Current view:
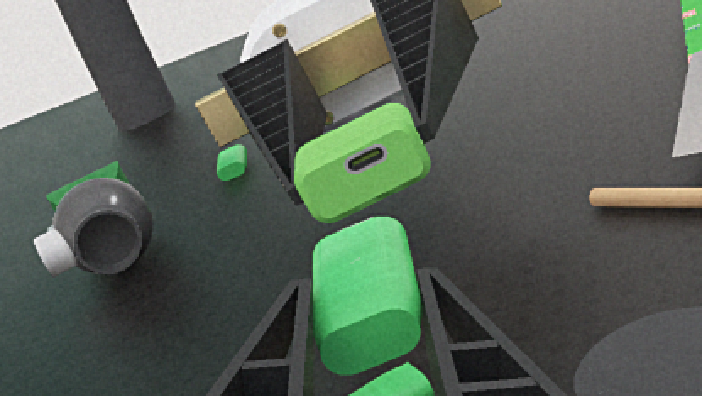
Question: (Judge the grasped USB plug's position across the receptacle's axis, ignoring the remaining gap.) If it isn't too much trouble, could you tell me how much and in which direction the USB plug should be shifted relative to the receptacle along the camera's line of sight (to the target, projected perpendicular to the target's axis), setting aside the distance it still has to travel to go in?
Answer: 10.6 mm away from the camera
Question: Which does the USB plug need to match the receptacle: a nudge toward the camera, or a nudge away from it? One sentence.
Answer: It needs a nudge away from the camera.
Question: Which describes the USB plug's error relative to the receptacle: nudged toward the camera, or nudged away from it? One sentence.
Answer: It's nudged toward the camera.
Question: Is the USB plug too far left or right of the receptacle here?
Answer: left
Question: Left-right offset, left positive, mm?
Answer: 3.1 mm
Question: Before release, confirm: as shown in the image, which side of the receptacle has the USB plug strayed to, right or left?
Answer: Left
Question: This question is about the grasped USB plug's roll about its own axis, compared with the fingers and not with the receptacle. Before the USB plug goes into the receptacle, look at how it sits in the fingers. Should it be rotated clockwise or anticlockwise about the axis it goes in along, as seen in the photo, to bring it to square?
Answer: It should be rotated clockwise.
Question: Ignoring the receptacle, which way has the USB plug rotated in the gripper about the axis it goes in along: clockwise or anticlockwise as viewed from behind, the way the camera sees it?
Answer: anticlockwise
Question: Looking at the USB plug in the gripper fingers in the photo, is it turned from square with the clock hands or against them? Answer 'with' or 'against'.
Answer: against
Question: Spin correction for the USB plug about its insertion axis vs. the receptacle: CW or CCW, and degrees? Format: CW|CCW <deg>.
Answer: CCW 4.2
